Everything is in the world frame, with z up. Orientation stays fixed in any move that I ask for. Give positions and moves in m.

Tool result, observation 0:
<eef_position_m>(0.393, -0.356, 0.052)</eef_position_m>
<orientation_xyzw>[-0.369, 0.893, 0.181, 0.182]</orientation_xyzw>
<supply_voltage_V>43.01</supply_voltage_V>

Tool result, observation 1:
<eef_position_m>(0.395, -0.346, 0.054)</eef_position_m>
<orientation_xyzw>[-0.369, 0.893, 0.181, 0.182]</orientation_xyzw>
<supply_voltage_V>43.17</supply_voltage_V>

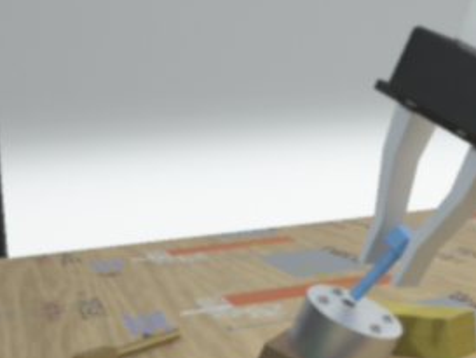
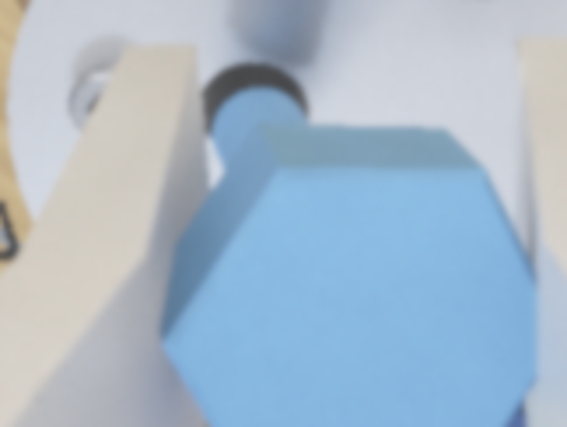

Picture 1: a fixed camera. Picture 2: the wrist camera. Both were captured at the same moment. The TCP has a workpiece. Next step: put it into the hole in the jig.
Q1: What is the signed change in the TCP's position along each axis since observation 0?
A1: (0.002, 0.010, 0.002)
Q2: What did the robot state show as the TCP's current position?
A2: (0.395, -0.346, 0.054)
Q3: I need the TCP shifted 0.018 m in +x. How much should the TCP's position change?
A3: (0.018, 0.000, 0.000)
